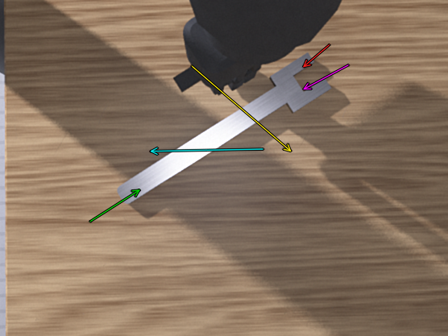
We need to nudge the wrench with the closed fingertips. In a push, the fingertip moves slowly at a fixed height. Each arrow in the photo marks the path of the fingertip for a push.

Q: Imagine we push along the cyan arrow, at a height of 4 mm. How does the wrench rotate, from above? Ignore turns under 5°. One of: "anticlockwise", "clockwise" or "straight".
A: clockwise

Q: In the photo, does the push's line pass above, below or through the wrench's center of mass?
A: Below it

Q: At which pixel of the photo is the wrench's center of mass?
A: (229, 127)

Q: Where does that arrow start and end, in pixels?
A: From (263, 149) to (151, 151)
